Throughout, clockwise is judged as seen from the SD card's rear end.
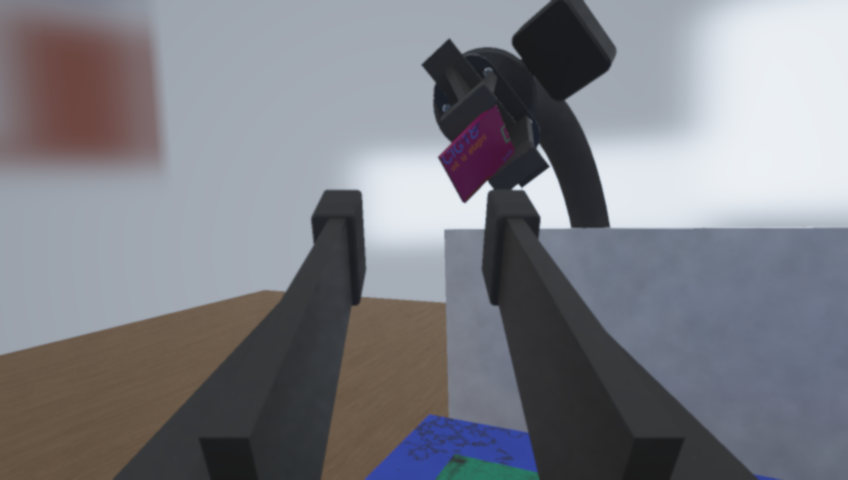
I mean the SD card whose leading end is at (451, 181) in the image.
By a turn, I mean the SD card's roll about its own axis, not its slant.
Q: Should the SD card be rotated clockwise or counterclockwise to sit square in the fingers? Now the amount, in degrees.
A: 26° clockwise
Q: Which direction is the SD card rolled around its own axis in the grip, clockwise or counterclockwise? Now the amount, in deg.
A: 26° counterclockwise
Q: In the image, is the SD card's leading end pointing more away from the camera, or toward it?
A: toward
